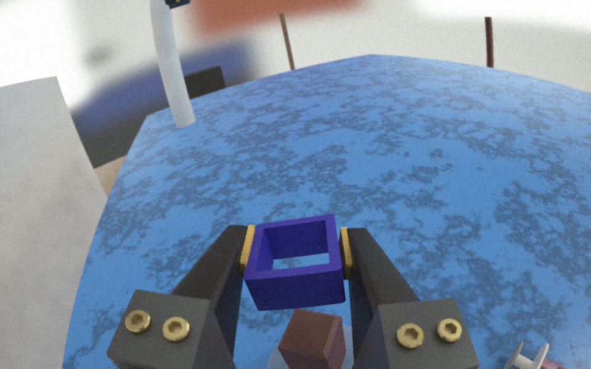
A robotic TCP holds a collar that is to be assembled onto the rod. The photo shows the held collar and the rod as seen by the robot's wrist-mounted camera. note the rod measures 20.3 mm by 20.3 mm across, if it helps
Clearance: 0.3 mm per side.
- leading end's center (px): [301, 276]
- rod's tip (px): [309, 329]
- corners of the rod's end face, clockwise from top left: [297, 309], [334, 316], [322, 351], [282, 342]
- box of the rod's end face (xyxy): [282, 309, 334, 351]
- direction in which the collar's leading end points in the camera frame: [0.19, 0.88, 0.44]
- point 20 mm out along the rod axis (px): [300, 301]
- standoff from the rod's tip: 28 mm
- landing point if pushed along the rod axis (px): [313, 320]
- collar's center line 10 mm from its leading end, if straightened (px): [295, 256]
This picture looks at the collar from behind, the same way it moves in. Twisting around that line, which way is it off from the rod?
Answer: Counterclockwise.
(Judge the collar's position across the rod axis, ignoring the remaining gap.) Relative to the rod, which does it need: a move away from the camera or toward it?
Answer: toward
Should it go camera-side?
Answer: Yes.
